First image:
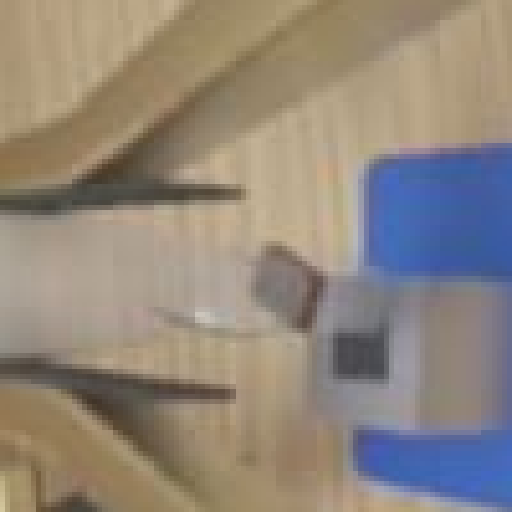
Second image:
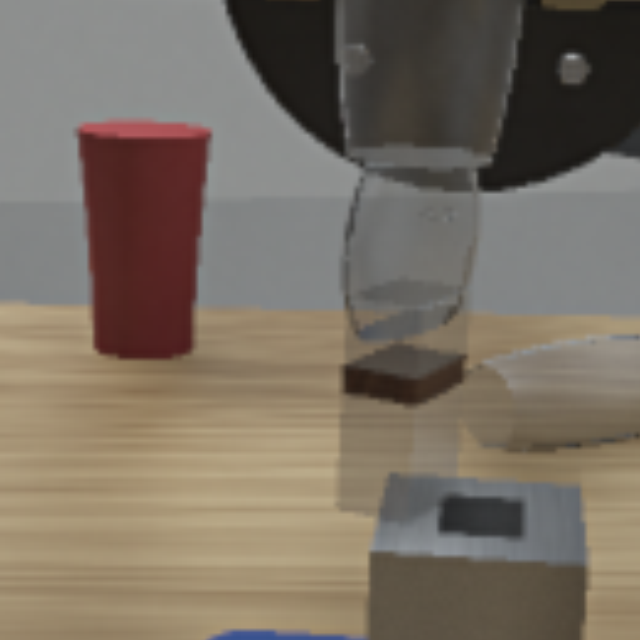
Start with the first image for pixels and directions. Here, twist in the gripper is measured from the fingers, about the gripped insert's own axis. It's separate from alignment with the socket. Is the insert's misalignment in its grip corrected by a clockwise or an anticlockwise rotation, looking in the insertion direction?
Anticlockwise

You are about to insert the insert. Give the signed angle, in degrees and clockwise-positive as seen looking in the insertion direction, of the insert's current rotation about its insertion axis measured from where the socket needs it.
+22°

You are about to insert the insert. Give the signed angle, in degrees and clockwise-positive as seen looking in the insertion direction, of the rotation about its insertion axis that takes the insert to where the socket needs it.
-22°

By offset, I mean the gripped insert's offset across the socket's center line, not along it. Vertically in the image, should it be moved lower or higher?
Lower

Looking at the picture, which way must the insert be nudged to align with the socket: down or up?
Down
